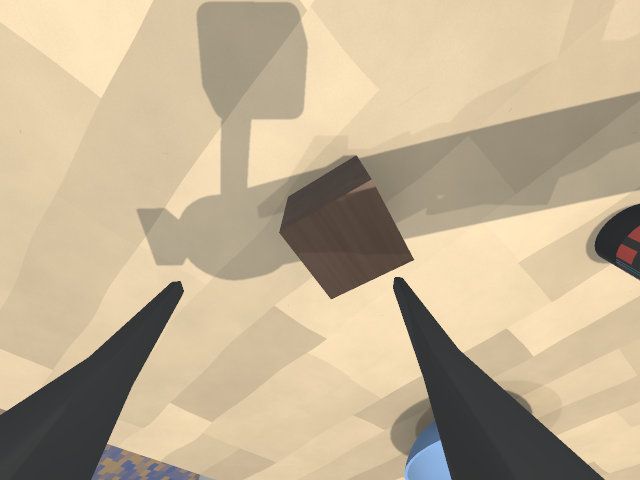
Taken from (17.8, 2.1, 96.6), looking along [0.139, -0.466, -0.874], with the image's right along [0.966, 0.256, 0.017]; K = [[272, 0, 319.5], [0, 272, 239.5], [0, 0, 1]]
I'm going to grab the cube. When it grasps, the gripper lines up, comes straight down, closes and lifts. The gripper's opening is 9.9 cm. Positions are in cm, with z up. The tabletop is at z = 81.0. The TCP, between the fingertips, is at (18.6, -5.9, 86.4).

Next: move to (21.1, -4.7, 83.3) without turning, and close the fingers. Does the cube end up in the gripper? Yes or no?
Yes
